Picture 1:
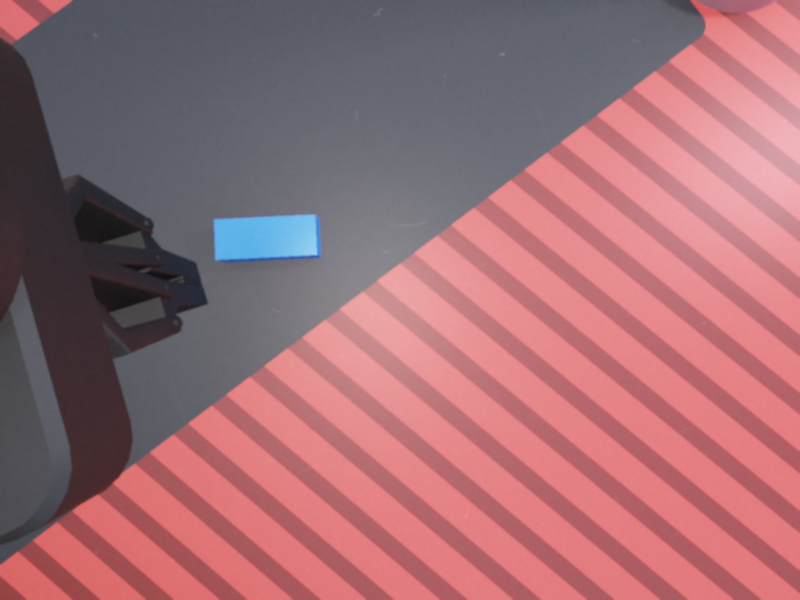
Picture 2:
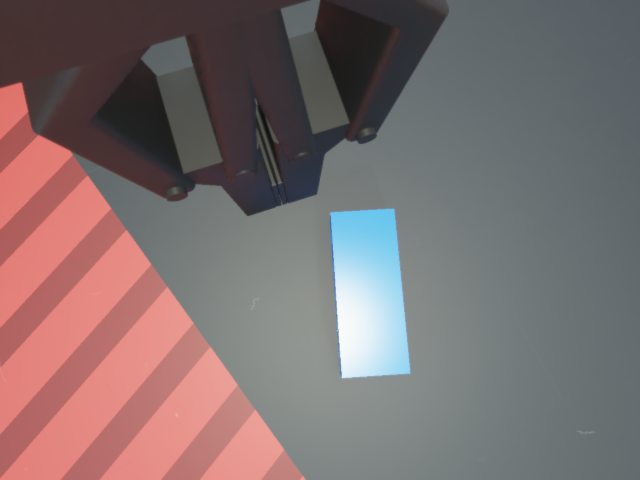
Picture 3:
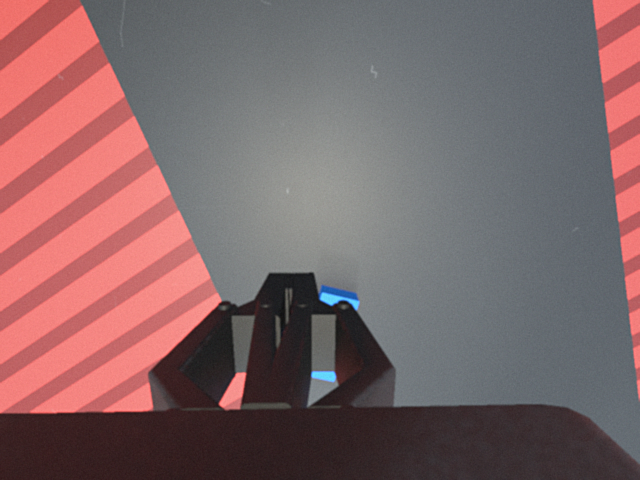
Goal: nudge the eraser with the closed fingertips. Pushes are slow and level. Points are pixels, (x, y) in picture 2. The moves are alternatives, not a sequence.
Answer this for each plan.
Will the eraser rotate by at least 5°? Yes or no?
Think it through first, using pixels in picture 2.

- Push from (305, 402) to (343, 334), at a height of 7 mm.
Center of mass: (367, 291)
The line of the push goes through the center of mass.
The fingertip meets that side 57° from head-on, so it slides along it, and the force ends up right of the center of mass.
That turns it counterclockwise.
Answer: Yes

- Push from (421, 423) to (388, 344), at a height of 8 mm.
Center of mass: (367, 291)
The line of the push goes through the center of mass.
That leaves almost no lever to turn it.
Answer: No
